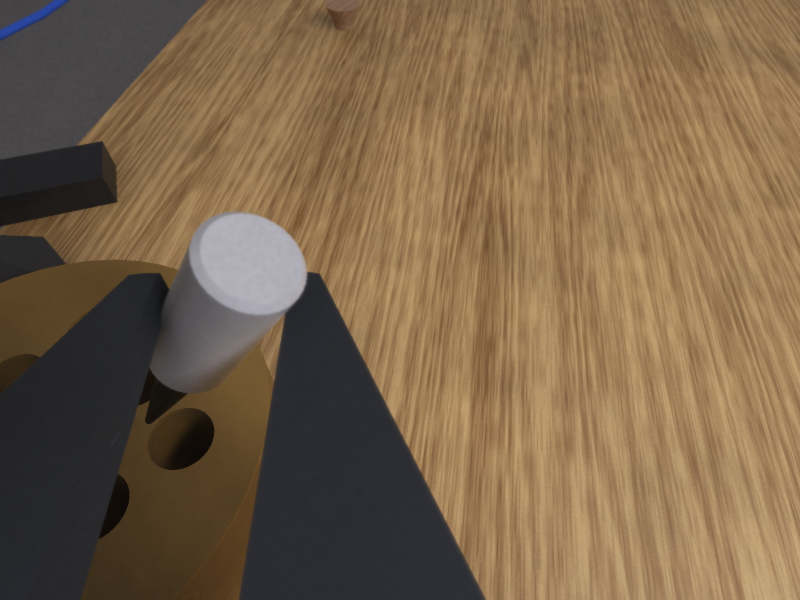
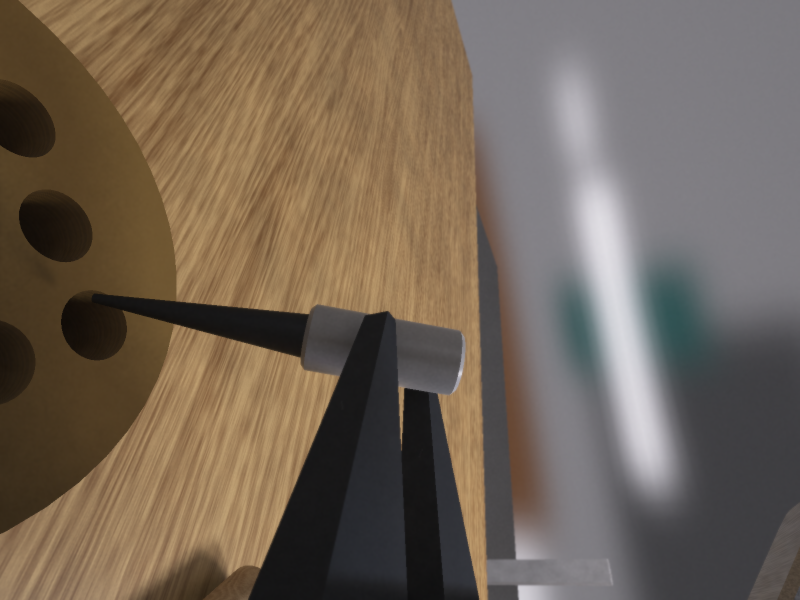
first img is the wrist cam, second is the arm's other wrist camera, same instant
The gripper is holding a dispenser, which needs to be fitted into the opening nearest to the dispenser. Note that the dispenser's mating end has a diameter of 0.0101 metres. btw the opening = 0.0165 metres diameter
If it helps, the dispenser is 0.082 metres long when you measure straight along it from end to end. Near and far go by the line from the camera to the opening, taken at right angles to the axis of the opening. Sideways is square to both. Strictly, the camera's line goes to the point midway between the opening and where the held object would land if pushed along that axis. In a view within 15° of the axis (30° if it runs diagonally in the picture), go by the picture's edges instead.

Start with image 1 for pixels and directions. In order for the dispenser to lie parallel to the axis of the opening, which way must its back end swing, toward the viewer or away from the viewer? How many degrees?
28.1° away

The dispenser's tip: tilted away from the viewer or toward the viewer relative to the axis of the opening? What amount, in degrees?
28.1° away

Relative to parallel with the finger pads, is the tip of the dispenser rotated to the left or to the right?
left

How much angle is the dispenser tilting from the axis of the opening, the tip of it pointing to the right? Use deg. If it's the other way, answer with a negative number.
-15.5

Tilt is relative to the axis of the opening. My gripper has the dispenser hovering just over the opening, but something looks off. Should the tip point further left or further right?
Further right.

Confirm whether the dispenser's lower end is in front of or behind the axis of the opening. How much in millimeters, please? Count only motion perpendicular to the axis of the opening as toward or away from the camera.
6.4 mm behind

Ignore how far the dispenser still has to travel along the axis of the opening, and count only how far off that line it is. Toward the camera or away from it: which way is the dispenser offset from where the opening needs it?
Away

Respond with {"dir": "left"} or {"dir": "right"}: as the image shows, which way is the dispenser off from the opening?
{"dir": "left"}
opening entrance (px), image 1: (181, 437)
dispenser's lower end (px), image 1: (149, 420)
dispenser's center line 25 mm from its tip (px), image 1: (168, 390)
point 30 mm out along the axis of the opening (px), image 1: (132, 383)
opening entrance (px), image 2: (96, 325)
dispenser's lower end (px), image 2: (94, 298)
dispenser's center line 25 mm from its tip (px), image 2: (208, 318)
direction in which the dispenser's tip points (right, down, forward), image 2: [-0.98, -0.18, -0.08]
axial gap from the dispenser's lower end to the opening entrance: 6.0 mm
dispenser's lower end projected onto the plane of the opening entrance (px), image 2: (74, 302)
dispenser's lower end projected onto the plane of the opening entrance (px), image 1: (158, 429)
